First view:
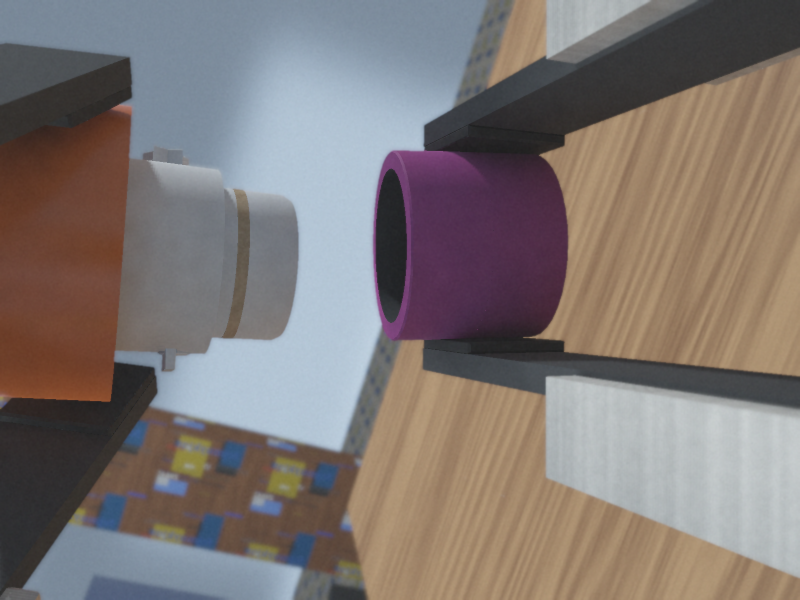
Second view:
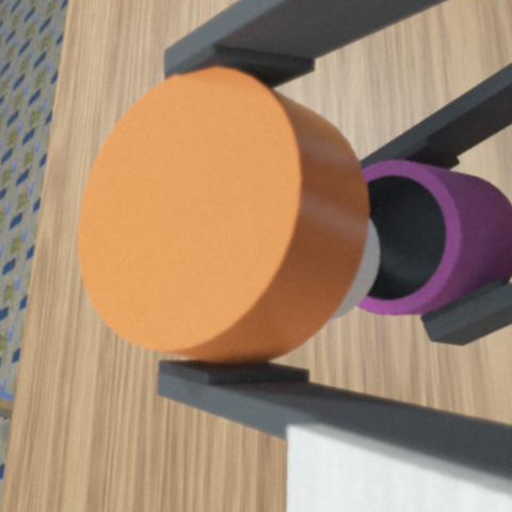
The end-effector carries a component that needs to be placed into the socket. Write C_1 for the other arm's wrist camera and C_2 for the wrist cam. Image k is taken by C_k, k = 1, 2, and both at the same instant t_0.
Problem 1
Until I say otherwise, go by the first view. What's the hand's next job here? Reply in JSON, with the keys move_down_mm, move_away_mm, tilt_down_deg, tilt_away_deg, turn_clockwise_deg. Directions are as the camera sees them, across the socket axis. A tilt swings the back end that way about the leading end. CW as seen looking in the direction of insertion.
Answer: {"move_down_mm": -4.7, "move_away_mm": -5.8, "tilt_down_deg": 5, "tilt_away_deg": 9, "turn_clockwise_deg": 0}
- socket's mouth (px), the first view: (389, 246)
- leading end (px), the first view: (281, 268)
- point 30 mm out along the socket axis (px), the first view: (246, 246)
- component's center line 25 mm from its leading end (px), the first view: (160, 258)
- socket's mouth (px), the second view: (386, 237)
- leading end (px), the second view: (322, 260)
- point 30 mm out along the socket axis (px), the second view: (315, 231)
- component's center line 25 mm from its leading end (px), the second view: (264, 239)
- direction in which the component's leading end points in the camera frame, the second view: [0.70, 0.17, 0.70]
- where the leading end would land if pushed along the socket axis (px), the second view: (375, 263)
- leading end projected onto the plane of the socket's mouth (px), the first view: (384, 267)
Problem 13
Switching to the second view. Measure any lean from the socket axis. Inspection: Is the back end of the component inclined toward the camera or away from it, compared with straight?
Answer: The back end is inclined 5° toward the camera.
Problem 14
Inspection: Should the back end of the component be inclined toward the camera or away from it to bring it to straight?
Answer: The back end should be inclined 5° away from the camera.
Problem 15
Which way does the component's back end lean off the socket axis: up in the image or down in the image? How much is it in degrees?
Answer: 9° up
